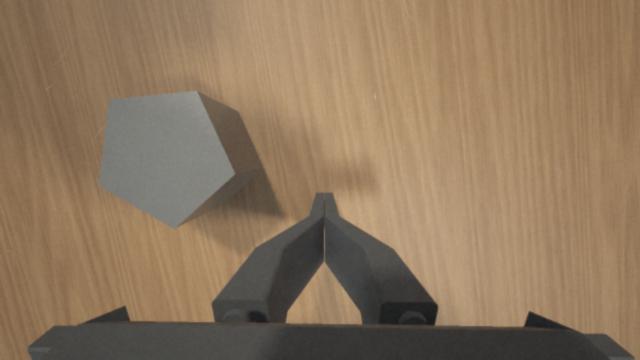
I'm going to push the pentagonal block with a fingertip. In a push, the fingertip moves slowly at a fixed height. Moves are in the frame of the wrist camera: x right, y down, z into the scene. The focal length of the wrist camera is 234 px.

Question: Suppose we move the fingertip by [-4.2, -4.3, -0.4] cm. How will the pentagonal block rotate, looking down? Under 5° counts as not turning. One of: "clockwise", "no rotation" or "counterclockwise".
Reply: counterclockwise

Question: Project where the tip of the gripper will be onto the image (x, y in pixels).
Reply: [242, 130]
